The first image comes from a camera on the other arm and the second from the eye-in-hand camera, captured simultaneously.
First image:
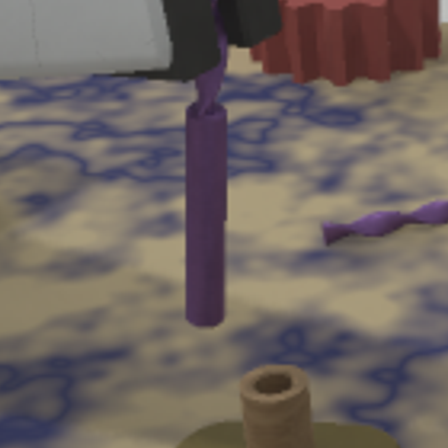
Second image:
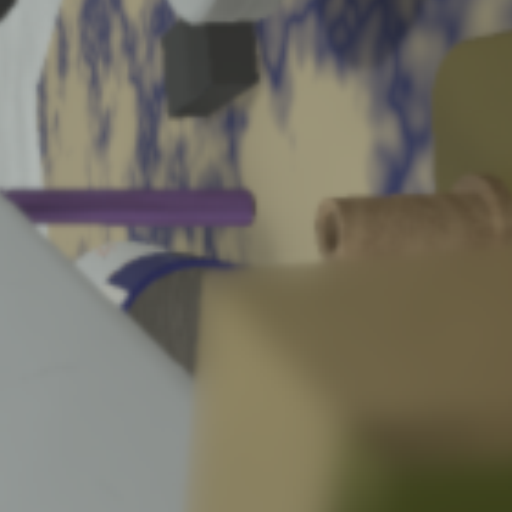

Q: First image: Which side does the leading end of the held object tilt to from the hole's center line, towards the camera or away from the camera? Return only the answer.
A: away
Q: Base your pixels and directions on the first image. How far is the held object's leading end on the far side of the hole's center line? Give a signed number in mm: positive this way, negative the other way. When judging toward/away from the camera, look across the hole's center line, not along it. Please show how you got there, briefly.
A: The first image: leading end at (205, 320), hole at (273, 382)
The second image: leading end at (252, 207), hole at (329, 232)
Let g be the gap along the axis, d the offset away from the first image's camera, and s the offset to the right in the first image
s ≈ -7.0 mm
In the first image it looks 8.3 mm out along the axis: 0.84 g + 0.54 d + 0.01 s = 8.3
In the second image it looks -3.2 mm across the axis (down is positive): 0.97 d + 0.24 s = -3.2
Solving: g = 11.0 mm, d = -1.6 mm
So: -1.6
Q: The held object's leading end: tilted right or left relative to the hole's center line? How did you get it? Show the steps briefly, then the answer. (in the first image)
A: Leading end at (205, 320)
30 mm back along its center line: (206, 89)
If it were straight, that would be at (173, 81)
The difference has a component of 32.4 px right
At about 9.66 px/mm, that's 32.4 / 9.66 = 3.4 mm
Its rear end leans asin(3.4 / 30) = 7° that way, so its leading end points left
So: left
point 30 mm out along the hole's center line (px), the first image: (248, 160)
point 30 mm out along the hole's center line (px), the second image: (75, 242)
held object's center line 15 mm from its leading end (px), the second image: (116, 207)
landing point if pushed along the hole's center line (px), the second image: (350, 203)
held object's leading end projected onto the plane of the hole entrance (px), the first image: (215, 397)
